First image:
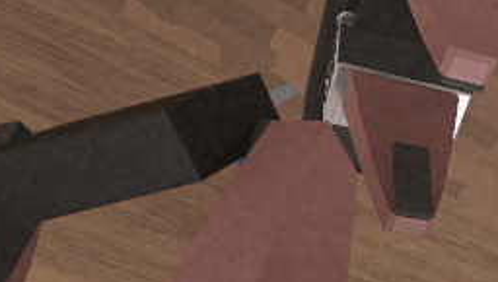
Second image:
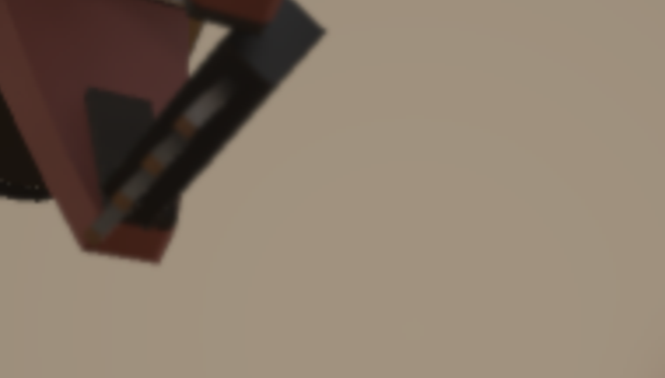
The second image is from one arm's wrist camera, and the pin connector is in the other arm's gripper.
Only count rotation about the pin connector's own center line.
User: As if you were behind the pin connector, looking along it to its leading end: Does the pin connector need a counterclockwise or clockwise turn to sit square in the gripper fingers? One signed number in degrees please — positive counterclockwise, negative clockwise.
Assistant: -13.5
